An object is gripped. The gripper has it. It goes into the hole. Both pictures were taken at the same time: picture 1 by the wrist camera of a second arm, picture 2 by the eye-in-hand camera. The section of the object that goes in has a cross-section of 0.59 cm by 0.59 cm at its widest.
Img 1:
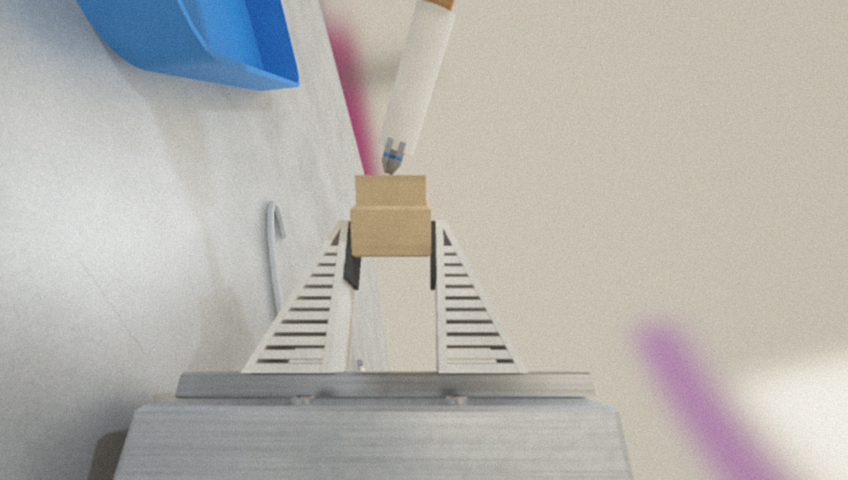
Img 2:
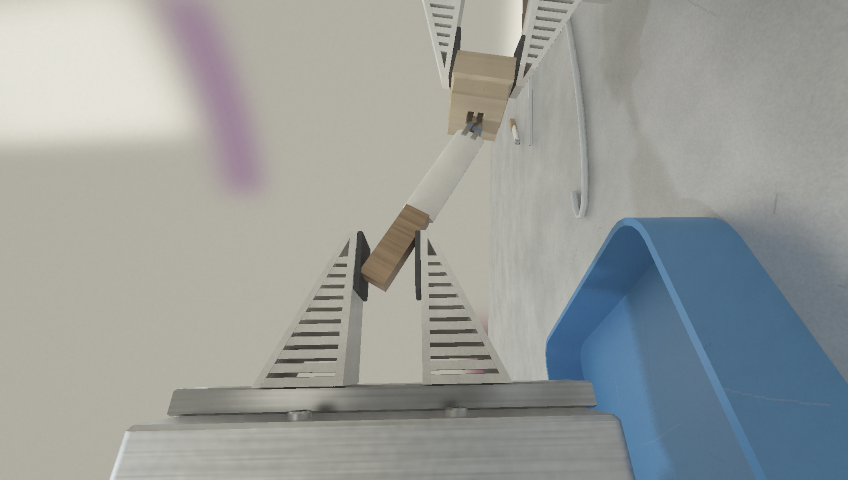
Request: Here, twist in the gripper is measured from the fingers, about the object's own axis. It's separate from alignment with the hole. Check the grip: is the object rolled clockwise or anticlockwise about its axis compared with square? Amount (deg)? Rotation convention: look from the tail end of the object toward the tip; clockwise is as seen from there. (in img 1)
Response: clockwise, 1°
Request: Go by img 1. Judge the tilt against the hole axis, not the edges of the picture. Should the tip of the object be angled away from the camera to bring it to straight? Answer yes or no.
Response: no
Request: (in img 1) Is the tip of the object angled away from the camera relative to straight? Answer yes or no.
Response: yes
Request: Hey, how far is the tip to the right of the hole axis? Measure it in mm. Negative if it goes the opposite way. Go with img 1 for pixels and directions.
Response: -1.7
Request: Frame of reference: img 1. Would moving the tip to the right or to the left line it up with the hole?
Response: right
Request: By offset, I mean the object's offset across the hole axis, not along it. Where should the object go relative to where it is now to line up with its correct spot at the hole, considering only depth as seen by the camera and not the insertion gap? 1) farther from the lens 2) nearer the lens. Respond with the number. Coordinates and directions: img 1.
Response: 2
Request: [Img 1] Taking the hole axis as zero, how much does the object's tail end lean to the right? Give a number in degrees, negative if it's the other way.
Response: 18
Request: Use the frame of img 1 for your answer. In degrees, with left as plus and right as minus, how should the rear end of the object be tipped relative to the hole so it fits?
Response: +18°
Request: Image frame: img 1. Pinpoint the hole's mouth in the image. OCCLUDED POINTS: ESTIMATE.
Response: [393, 175]
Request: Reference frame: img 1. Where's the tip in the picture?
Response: [388, 173]
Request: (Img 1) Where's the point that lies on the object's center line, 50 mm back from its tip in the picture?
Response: [436, 6]
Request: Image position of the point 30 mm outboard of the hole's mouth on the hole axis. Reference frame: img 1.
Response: [391, 73]
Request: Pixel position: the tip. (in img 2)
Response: [478, 124]
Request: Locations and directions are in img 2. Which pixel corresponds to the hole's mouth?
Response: [474, 119]
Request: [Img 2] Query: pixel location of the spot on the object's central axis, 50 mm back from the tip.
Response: [416, 216]
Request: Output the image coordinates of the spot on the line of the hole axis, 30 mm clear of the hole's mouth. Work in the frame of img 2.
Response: [464, 179]
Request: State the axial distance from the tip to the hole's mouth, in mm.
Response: 0.6 mm
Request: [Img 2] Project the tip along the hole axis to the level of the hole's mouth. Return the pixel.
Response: [478, 123]
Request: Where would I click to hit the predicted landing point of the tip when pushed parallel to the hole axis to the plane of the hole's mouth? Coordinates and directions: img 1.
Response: [388, 175]
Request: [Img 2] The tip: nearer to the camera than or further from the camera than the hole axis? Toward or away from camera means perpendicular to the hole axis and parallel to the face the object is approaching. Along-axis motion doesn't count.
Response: further
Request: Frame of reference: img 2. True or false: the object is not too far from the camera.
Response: False
